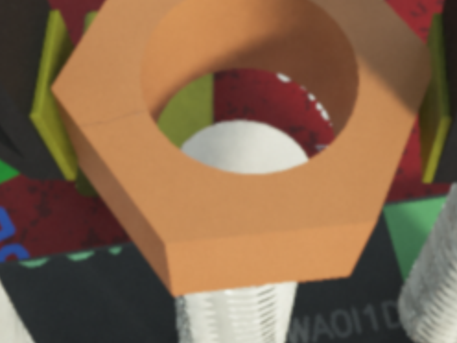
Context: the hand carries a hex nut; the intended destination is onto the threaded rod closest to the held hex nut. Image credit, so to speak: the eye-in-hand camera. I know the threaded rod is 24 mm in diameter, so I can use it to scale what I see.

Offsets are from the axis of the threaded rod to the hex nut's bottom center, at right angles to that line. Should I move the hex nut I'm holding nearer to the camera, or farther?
I should move it farther.

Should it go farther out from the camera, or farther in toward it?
Farther out from the camera, 5 mm.

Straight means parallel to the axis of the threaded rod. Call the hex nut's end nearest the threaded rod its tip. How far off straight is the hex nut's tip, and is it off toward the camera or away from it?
6.0°, away from the camera

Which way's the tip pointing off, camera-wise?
Away from the camera.

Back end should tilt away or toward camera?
away
